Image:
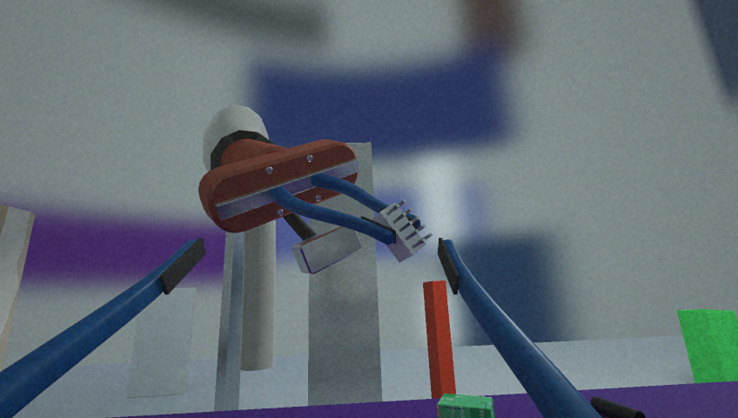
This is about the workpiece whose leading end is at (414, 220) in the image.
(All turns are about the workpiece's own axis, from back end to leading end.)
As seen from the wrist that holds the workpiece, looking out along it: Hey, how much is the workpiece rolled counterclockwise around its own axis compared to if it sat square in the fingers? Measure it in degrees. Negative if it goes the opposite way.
-8
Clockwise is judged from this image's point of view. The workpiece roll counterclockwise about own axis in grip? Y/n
Yes
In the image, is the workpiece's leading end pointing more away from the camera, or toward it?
Toward
